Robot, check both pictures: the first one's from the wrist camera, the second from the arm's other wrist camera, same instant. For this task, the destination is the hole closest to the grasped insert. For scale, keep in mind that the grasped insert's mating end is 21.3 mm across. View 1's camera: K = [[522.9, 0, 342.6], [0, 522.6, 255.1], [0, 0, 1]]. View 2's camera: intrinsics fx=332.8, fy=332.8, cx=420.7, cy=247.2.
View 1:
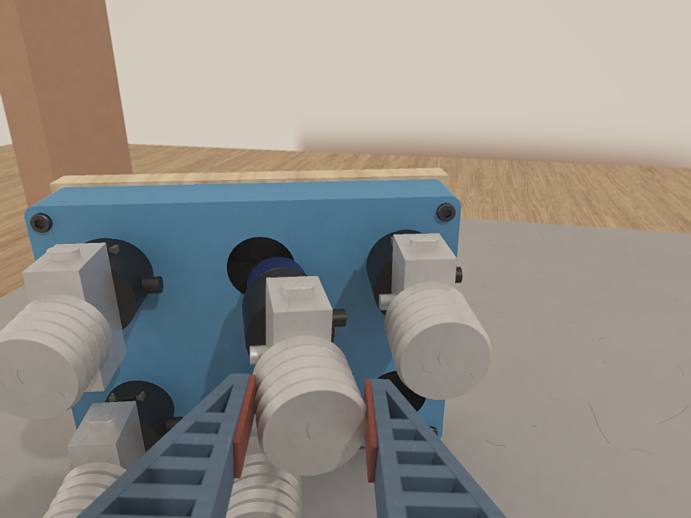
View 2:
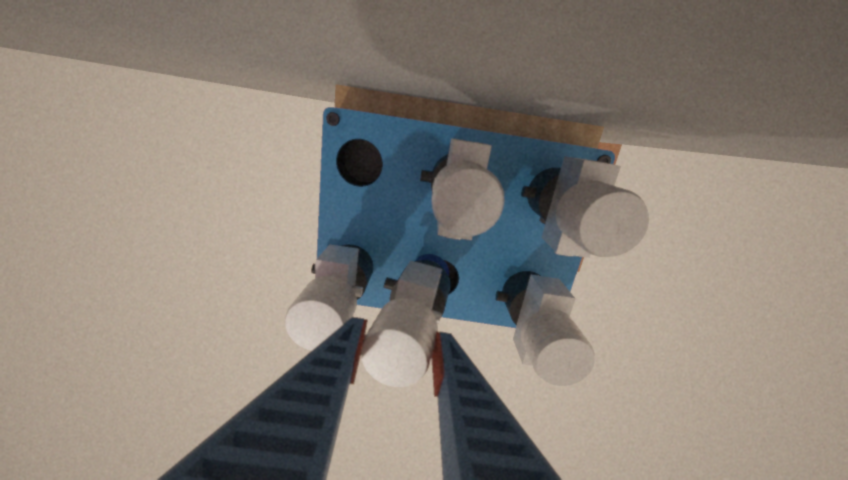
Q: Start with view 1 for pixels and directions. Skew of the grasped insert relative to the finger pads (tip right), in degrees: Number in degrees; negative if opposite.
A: -12
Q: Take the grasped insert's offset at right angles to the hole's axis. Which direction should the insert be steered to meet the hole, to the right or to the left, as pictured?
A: It should be steered to the left.
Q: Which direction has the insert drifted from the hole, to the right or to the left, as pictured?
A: It has drifted to the right.
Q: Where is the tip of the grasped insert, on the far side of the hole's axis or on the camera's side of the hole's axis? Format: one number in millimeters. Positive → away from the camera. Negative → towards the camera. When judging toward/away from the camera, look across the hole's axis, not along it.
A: +3.9
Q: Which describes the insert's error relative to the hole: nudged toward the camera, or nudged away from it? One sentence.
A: It's nudged away from the camera.
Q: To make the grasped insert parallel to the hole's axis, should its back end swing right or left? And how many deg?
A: Left, 9 degrees
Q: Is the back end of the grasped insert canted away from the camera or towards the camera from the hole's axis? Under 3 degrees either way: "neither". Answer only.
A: neither
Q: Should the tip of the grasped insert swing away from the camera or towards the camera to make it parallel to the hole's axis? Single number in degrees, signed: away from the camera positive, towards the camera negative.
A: -2
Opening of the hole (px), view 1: x=261, y=268
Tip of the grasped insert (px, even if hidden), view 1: x=276, y=283
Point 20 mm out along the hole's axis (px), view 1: x=256, y=293
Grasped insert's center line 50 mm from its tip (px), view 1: x=296, y=359
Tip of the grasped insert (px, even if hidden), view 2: x=430, y=270
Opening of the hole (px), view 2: x=438, y=278
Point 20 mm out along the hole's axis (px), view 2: x=438, y=294
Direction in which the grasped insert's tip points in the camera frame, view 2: [0.18, -0.31, 0.93]
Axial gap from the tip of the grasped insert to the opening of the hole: 2.2 mm
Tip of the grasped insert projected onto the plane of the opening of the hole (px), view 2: x=430, y=269
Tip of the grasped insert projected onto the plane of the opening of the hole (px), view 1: x=277, y=281
